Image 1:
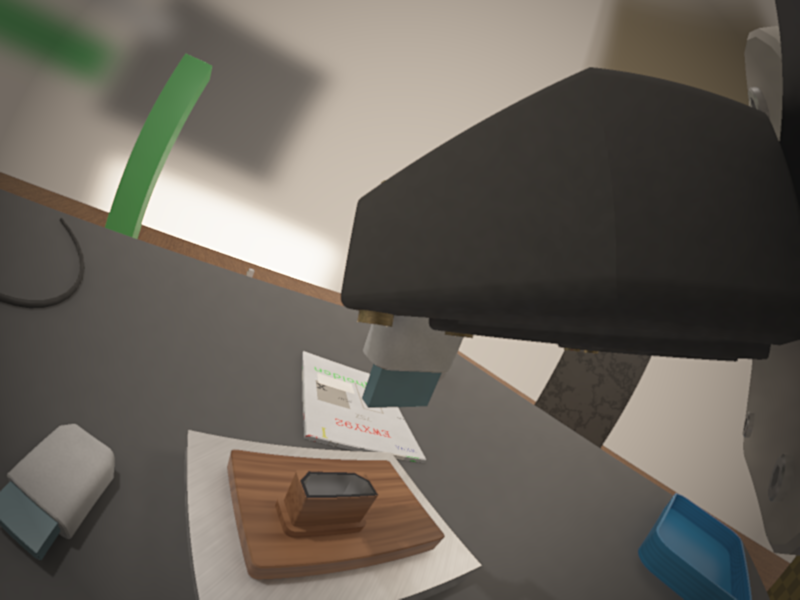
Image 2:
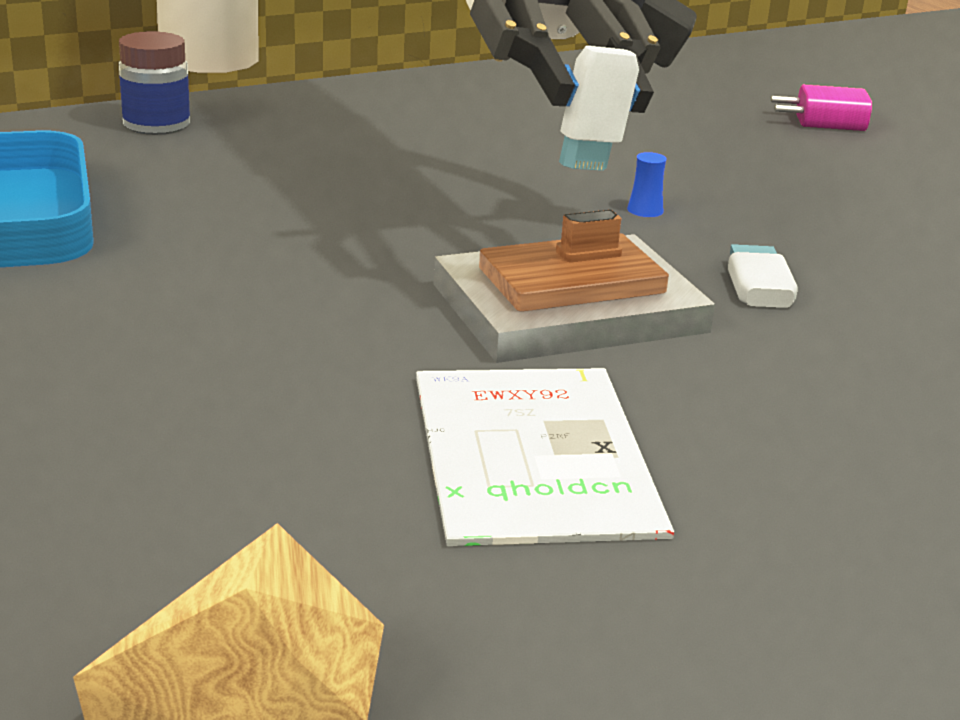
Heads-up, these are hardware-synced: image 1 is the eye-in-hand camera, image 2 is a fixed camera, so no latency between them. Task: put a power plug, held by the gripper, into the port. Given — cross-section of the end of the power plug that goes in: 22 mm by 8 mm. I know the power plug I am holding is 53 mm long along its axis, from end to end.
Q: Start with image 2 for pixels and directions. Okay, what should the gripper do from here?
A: Swing the power plug's top 7° to the left and 4° toward the viewer, pivoting on its tip. Shift the power plug 6.0 mm to the right and 13.0 mm away from the viewer. Then guide it straight in.
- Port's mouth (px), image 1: (338, 484)
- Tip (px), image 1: (393, 400)
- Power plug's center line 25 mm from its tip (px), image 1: (420, 328)
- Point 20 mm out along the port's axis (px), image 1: (363, 438)
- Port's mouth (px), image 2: (592, 216)
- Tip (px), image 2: (584, 166)
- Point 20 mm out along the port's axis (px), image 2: (596, 176)
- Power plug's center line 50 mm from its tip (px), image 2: (609, 58)
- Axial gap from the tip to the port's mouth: 29.0 mm
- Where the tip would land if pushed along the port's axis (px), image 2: (578, 226)
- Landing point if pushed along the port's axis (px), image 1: (357, 465)

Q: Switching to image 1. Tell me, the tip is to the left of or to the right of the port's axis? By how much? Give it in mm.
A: Right, 2.5 mm
